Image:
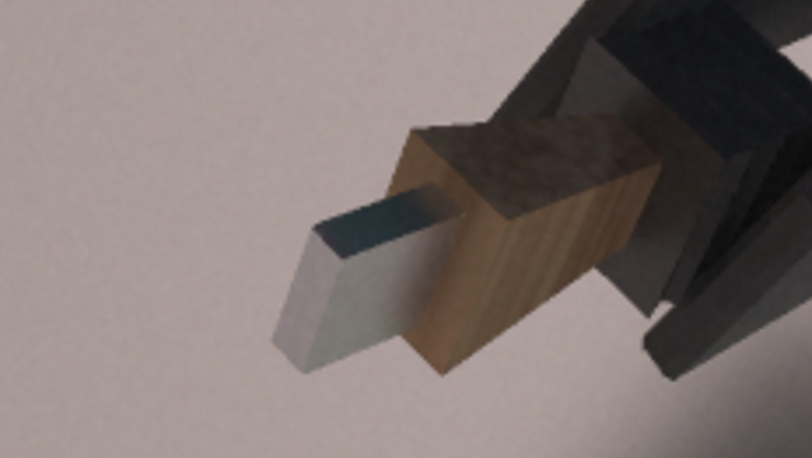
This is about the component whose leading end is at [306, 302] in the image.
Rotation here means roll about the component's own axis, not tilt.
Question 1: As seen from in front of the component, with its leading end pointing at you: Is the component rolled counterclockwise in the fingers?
Yes
